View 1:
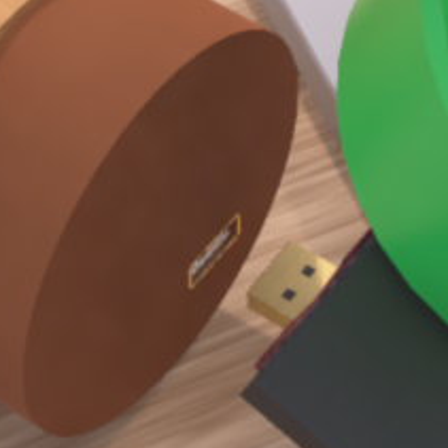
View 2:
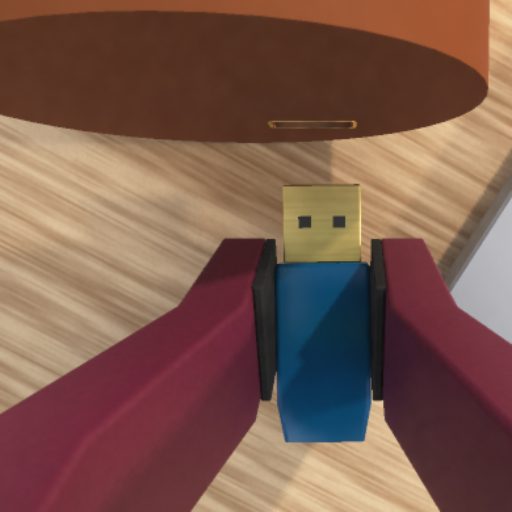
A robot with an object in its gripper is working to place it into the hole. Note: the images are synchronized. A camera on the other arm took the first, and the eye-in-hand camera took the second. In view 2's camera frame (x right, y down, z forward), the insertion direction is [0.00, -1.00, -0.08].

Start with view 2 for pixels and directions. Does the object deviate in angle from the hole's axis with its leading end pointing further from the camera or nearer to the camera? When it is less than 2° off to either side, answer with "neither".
neither

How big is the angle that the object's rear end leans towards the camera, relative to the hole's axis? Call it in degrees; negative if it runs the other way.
0

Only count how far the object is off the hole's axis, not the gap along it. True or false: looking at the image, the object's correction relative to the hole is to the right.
False

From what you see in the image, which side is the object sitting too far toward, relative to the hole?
The right
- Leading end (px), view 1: [268, 273]
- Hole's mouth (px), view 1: [214, 251]
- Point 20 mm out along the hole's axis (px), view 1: [320, 312]
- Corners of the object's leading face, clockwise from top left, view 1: [290, 239], [289, 255], [246, 308], [245, 292]
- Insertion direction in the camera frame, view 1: [-0.82, -0.50, 0.27]
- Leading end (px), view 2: [322, 185]
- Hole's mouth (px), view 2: [312, 124]
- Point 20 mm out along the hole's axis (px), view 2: [313, 254]
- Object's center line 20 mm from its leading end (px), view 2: [323, 312]
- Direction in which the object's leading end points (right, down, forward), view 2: [-0.01, -1.00, -0.09]
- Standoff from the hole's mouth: 9 mm
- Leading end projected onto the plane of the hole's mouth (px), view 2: [321, 124]
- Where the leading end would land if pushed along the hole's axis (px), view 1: [219, 245]
